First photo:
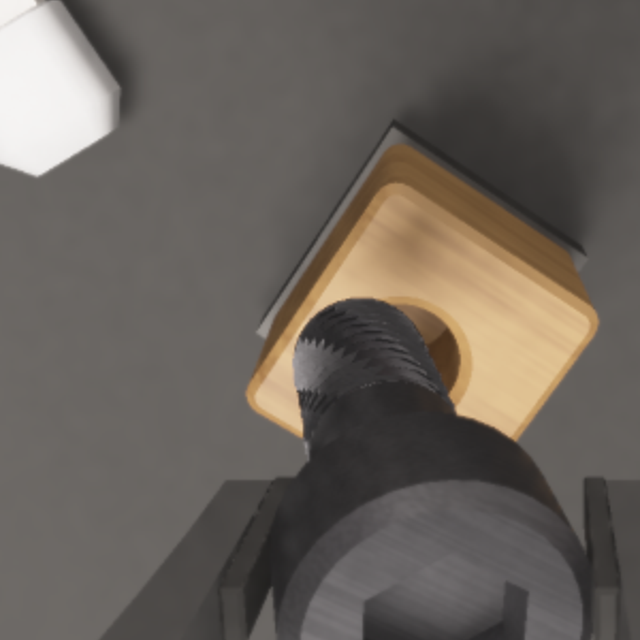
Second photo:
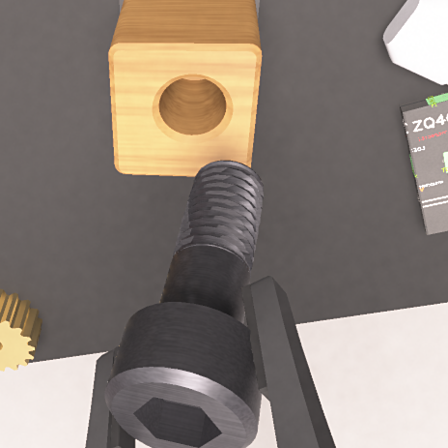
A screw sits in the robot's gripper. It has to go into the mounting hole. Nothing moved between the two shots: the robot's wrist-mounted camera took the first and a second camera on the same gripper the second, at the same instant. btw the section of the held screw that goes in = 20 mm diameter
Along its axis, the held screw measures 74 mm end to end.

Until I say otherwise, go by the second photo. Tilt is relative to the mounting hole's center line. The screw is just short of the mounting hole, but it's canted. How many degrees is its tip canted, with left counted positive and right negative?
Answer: -9°

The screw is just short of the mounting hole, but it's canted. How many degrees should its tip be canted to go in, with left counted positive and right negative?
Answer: +9°

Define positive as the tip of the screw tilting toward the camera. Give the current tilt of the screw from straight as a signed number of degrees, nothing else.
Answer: 3

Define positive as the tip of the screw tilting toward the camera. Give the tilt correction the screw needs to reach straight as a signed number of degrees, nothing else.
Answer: -3

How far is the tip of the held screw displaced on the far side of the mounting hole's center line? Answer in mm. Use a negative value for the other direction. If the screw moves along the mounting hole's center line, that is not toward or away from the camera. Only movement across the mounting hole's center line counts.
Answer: 7.0

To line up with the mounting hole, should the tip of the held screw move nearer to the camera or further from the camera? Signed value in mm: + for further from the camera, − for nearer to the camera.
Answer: -7.0
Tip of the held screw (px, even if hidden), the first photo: [358, 357]
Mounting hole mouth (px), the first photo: [400, 365]
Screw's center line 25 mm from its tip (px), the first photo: [380, 426]
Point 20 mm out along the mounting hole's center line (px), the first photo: [398, 407]
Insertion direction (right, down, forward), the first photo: [-0.09, -0.32, 0.94]
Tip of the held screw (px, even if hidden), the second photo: [228, 186]
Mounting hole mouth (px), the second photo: [192, 110]
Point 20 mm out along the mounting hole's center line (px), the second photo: [190, 146]
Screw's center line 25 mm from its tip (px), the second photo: [214, 249]
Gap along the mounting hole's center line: 29.5 mm
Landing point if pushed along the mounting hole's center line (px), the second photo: [227, 129]
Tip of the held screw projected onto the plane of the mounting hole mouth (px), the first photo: [367, 300]

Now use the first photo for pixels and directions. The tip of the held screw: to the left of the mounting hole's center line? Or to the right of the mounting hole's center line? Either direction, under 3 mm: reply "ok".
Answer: Left

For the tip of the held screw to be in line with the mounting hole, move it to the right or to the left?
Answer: Right
